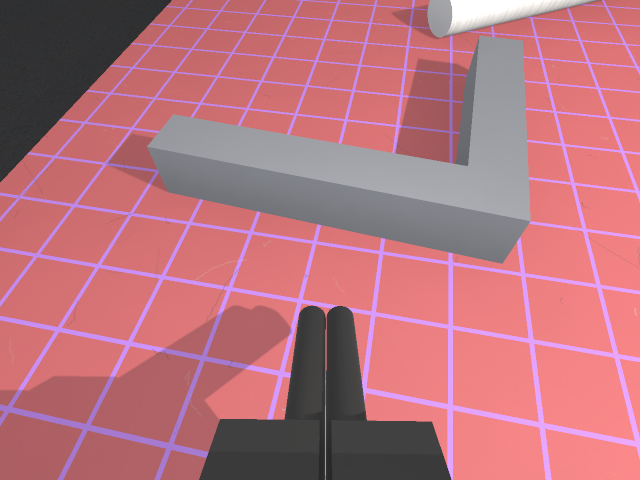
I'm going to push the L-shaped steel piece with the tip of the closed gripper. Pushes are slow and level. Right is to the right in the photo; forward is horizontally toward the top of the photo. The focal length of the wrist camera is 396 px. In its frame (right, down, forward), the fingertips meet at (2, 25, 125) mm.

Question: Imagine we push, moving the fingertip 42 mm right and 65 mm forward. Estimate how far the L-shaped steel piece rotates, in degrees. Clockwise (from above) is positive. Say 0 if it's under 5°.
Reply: -11

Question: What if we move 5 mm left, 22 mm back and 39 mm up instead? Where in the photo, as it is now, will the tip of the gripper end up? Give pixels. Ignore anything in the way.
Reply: (304, 337)

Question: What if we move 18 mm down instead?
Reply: (326, 341)

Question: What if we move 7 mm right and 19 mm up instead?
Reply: (350, 288)
